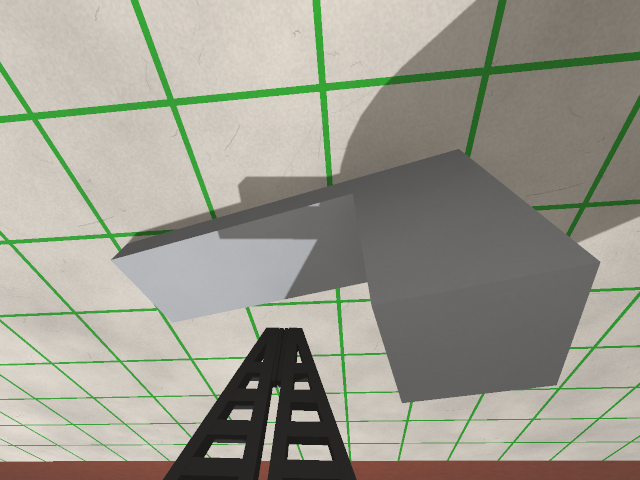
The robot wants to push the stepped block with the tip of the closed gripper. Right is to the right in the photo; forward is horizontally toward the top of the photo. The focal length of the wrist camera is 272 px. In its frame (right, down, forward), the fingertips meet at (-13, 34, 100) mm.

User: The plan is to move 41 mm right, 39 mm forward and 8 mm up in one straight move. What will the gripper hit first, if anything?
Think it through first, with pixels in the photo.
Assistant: Path of the gripper's tip: (284, 331) to (429, 267)
Height above the table: 17 mm to 25 mm
After 25 mm, a finger hits the stepped block at (402, 402).
Answer: The stepped block
